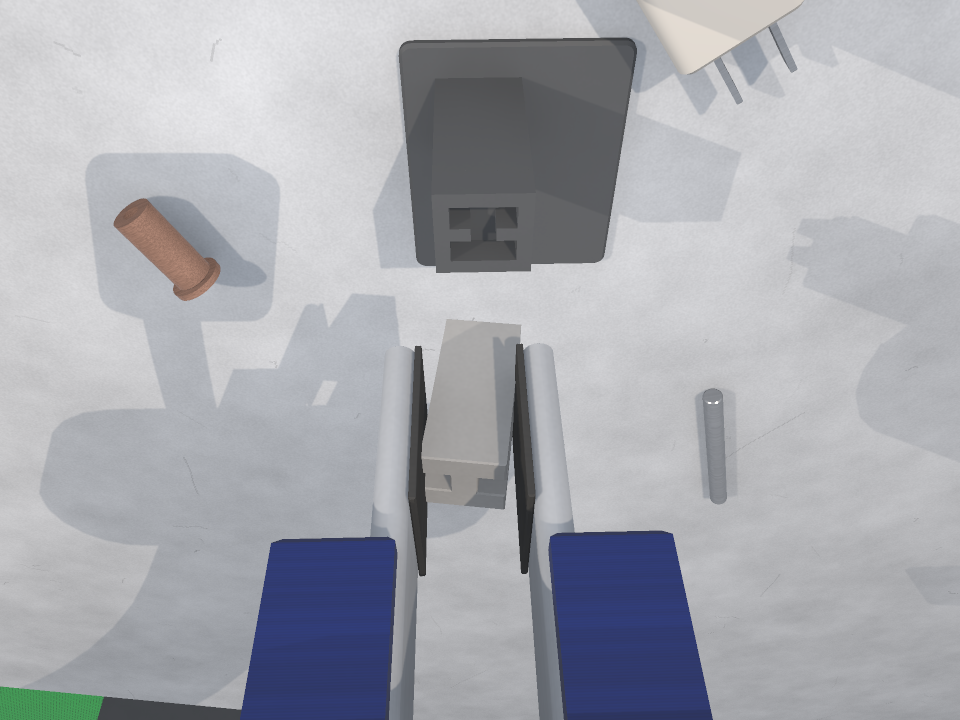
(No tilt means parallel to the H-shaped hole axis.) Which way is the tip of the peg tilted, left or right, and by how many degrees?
Right, 7.7 degrees

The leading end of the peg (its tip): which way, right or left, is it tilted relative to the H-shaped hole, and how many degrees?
Right, 7.7°

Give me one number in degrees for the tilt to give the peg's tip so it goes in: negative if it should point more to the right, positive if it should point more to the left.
+7.7°

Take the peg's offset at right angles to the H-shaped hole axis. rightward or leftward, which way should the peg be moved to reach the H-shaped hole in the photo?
rightward
